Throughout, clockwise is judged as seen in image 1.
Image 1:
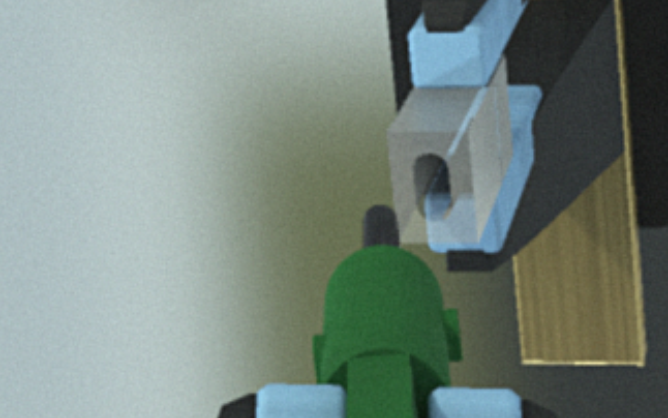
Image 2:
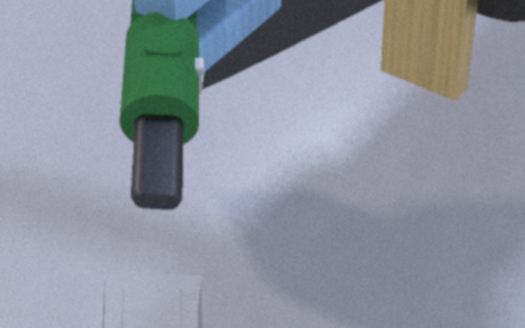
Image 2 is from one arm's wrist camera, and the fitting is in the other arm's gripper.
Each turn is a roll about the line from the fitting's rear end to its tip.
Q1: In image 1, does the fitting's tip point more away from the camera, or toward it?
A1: Away
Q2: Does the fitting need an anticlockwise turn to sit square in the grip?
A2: No
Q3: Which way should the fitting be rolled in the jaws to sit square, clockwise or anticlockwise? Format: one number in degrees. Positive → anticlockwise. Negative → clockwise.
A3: -8
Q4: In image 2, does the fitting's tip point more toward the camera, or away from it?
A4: Toward
